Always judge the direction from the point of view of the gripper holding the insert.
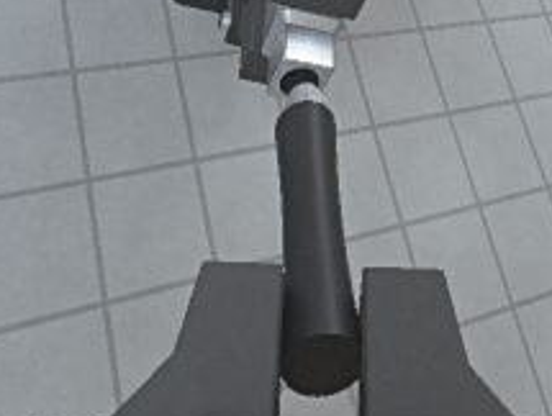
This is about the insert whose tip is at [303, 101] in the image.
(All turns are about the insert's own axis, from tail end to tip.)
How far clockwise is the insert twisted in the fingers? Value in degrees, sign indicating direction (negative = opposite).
15
